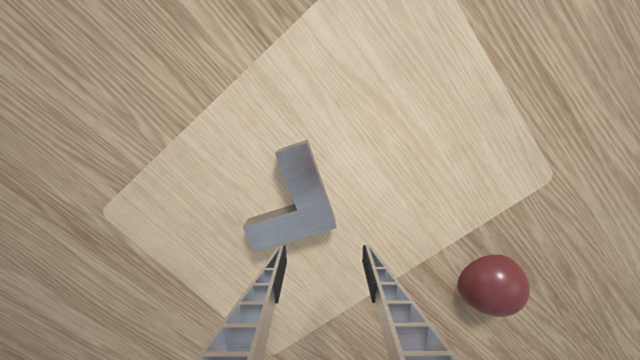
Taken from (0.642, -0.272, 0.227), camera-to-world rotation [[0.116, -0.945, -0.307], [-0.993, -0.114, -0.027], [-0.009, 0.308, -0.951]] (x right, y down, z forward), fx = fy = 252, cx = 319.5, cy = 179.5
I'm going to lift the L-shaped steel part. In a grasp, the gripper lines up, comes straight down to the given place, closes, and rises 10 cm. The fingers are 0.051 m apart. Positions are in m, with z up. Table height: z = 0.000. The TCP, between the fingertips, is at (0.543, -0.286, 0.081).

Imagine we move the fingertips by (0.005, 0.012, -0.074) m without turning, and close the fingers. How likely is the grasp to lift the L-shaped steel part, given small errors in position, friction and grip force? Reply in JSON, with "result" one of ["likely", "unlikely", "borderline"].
{"result": "borderline"}

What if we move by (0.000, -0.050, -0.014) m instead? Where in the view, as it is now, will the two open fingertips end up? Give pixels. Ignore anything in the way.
(357, 250) and (428, 249)

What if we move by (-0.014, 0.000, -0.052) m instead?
(293, 233) and (350, 232)

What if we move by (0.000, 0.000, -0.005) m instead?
(287, 250) and (361, 249)

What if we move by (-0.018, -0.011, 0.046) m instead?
(292, 337) and (390, 337)
